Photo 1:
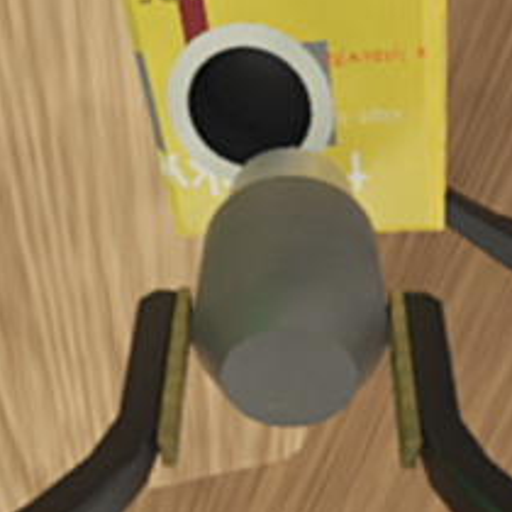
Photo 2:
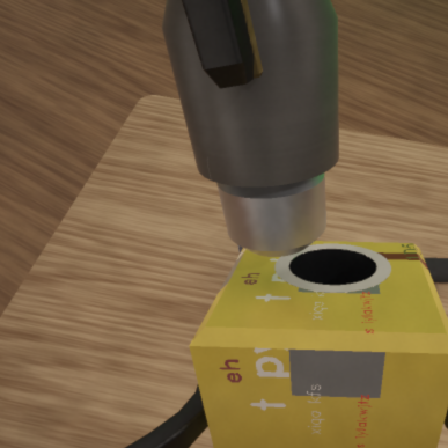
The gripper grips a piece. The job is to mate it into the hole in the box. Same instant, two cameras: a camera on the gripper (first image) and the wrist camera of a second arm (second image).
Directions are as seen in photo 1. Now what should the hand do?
Swing the piece's tail end 8 deg left, pivoting on its tip. Move the piece 10 mm left and 6 mm closer to the camera. Then guide it straight in.
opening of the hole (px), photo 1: (249, 109)
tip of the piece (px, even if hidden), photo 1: (290, 196)
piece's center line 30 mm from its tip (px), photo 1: (289, 333)
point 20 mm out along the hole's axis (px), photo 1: (218, 177)
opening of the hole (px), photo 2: (333, 265)
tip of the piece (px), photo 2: (279, 239)
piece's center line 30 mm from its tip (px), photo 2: (252, 28)
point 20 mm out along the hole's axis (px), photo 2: (335, 158)
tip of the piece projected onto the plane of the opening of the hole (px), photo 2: (281, 276)
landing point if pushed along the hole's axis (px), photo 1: (298, 171)
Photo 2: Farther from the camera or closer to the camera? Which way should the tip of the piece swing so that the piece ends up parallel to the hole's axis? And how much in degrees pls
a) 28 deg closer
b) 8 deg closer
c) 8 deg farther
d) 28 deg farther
b
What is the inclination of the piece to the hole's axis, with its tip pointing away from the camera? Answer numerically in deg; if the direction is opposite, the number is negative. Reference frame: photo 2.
8
